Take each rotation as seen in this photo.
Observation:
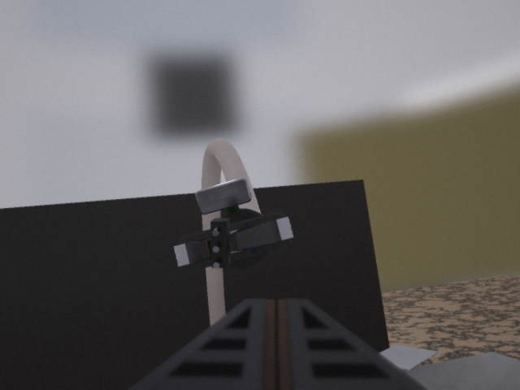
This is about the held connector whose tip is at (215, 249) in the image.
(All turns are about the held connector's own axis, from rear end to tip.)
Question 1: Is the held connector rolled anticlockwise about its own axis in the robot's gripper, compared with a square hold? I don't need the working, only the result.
no
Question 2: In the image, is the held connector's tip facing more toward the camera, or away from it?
toward
